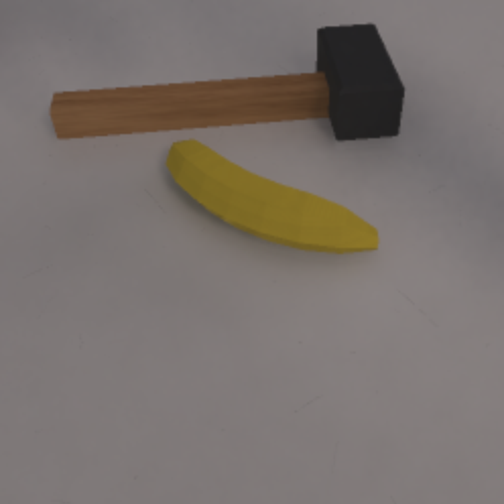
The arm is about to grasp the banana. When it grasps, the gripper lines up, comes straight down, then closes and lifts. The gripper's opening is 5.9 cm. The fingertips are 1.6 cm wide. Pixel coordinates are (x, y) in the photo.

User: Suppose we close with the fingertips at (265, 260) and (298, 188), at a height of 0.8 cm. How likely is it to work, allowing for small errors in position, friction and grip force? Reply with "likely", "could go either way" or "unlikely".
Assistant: likely
